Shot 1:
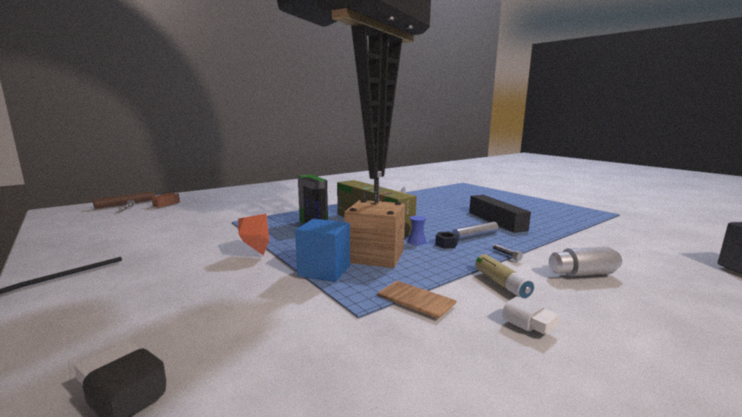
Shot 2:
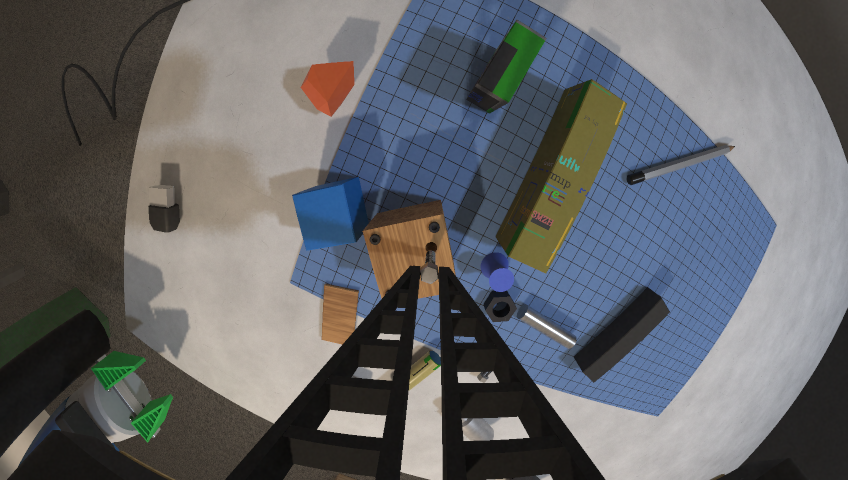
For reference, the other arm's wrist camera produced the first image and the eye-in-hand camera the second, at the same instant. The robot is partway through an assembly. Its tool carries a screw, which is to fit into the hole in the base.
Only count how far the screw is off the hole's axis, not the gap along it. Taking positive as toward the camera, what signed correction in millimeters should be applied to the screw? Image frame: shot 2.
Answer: +3.3 mm
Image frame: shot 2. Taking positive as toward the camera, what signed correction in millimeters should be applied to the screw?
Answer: +3.3 mm
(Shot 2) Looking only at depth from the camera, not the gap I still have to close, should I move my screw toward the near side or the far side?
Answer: Toward the near side.
